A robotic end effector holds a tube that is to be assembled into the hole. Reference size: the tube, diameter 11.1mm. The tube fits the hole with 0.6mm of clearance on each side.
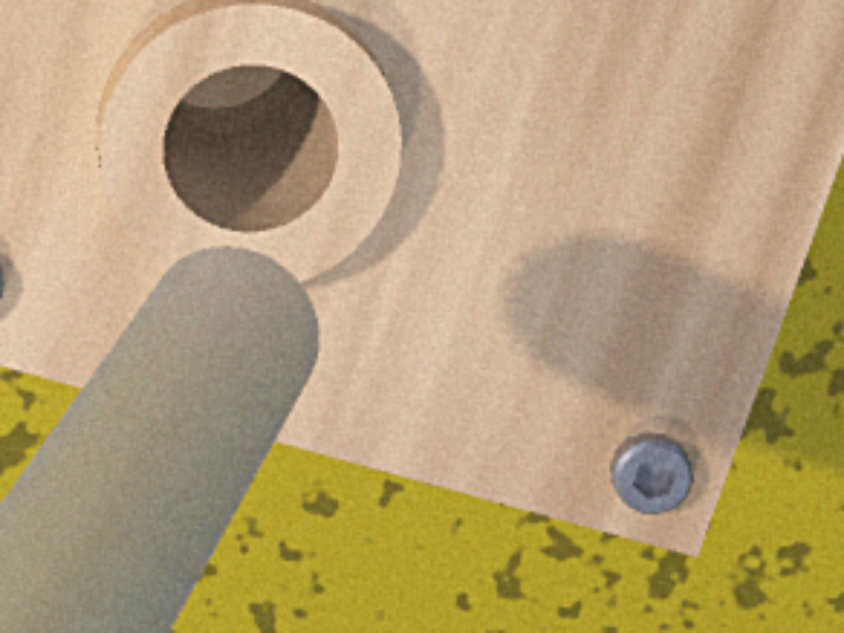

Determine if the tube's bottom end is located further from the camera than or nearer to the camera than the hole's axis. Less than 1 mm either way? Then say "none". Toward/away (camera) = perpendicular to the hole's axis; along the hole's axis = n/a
Further
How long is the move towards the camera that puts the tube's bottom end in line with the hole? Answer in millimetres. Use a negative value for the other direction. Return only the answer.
2.4
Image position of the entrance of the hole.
[250, 148]
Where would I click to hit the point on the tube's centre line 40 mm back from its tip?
[65, 596]
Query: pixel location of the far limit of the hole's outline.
[272, 229]
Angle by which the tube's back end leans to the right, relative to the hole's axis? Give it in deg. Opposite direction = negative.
-17
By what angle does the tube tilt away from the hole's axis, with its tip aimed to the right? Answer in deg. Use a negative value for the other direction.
17
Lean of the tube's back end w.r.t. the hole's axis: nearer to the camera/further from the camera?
Nearer
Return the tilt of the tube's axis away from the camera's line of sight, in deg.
24°
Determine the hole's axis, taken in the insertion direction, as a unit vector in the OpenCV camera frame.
[0.00, -0.20, 0.98]
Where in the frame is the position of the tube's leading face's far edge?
[252, 413]
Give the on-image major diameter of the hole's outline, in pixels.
176 px
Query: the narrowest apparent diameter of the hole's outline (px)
166 px
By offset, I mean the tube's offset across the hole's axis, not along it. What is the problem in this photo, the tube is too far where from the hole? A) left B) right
A
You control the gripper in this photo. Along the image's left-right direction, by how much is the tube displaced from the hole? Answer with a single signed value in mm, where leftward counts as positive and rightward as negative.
+4.2 mm
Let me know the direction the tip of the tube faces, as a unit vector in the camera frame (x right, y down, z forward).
[0.31, -0.16, 0.94]
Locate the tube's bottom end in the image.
[233, 330]
